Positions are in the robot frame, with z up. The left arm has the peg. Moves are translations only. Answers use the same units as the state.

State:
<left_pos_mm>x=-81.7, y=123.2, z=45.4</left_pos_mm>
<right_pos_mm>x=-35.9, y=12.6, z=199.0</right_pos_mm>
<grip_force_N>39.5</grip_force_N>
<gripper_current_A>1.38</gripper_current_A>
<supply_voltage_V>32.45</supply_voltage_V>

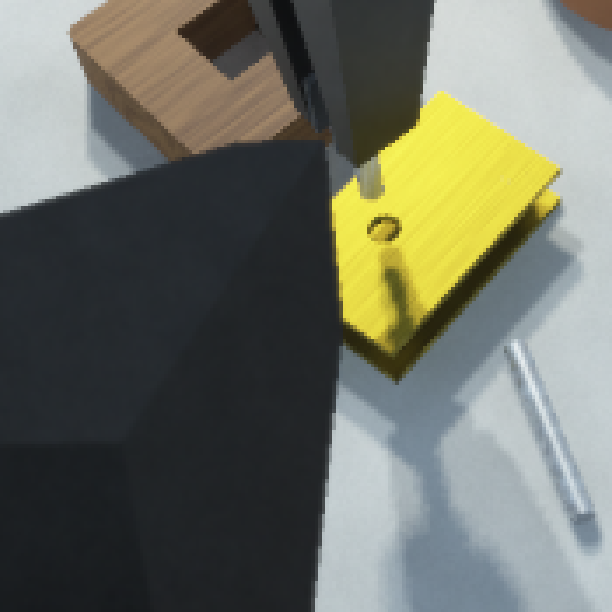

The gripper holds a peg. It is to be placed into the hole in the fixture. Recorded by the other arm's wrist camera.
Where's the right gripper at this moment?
x=-35.9, y=12.6, z=199.0
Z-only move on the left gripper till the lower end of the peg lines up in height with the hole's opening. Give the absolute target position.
x=-81.7, y=123.2, z=35.7
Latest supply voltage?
32.45 V
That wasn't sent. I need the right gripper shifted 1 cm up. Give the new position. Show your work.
Now at x=-35.9, y=12.6, z=199.0
Move by x=0.0, y=0.0, z=10.0
x: -35.9 + 0.0 = -35.9
y: 12.6 + 0.0 = 12.6
z: 199.0 + 10.0 = 209.0
So: x=-35.9, y=12.6, z=209.0
